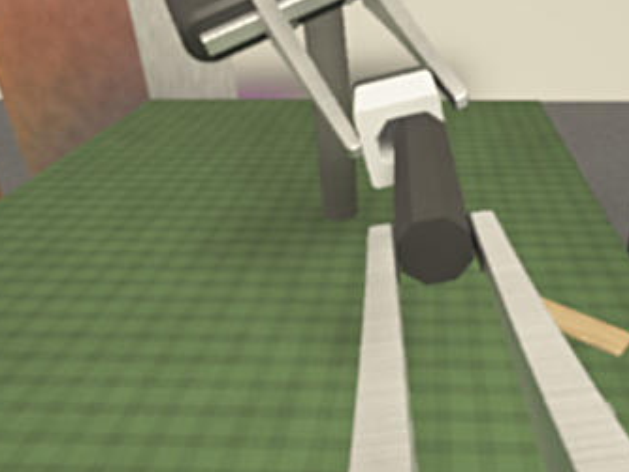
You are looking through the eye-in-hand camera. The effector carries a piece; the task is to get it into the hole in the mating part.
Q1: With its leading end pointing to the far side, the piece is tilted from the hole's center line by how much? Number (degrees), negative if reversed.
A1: -0.6
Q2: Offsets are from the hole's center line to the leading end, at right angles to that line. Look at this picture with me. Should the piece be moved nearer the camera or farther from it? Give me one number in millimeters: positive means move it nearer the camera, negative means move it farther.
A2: -5 mm
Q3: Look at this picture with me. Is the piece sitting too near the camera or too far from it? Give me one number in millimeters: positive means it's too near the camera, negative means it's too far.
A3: +5 mm
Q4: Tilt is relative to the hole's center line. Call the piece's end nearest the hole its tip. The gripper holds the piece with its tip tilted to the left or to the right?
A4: The tip is tilted to the right.
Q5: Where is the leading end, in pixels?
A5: (420, 137)
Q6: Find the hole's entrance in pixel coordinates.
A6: (404, 142)
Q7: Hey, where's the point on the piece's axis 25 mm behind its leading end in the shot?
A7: (423, 163)
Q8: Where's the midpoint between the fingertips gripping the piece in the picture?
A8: (431, 227)
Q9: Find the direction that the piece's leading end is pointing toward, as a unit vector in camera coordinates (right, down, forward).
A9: [-0.02, -0.54, 0.84]
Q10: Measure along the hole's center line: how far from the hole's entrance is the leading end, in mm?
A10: 11 mm
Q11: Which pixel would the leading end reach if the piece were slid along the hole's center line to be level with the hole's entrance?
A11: (418, 128)
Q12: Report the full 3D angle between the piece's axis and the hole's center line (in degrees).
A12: 2.2
